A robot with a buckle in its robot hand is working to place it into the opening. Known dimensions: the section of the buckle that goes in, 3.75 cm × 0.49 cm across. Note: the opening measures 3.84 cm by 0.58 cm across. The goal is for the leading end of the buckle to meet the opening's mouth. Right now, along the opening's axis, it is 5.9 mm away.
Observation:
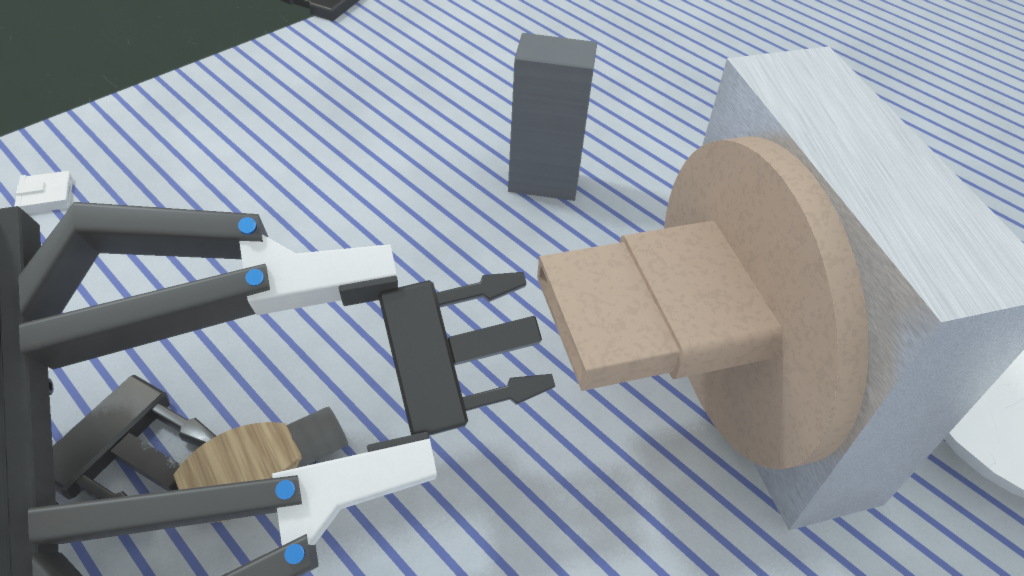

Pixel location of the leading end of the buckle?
x=538, y=329
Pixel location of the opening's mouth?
x=559, y=320
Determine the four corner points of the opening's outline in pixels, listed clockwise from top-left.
x=540, y=264, x=582, y=369, x=580, y=381, x=539, y=278
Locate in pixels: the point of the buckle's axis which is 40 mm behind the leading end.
x=398, y=364
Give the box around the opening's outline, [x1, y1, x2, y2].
[539, 264, 582, 381]
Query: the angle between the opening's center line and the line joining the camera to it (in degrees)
75°
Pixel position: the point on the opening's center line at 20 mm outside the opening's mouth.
x=490, y=333
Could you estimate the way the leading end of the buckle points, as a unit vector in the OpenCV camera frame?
[0.96, -0.23, 0.15]
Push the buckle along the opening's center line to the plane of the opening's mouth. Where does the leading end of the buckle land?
x=557, y=325
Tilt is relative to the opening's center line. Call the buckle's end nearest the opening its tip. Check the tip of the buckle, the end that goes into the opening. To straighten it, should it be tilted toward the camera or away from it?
Away from it
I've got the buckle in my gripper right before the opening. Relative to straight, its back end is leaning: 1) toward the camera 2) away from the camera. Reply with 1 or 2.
2
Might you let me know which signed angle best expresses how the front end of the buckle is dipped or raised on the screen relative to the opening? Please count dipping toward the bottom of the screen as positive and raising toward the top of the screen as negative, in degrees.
-3°
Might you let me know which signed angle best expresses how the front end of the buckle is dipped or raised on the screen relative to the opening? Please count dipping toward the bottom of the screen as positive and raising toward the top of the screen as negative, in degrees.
-3°
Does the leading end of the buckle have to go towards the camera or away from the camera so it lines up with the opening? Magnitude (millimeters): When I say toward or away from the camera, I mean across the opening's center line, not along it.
Towards, 2.8 mm
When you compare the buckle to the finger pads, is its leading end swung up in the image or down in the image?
Up
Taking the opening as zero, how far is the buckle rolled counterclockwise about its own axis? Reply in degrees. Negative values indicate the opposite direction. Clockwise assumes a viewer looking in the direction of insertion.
-28
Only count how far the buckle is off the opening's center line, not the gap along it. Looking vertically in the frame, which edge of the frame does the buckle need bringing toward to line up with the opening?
The top edge
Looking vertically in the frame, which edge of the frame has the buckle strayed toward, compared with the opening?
The bottom edge
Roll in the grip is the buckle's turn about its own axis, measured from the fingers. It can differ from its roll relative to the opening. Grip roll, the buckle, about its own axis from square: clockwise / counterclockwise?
Clockwise
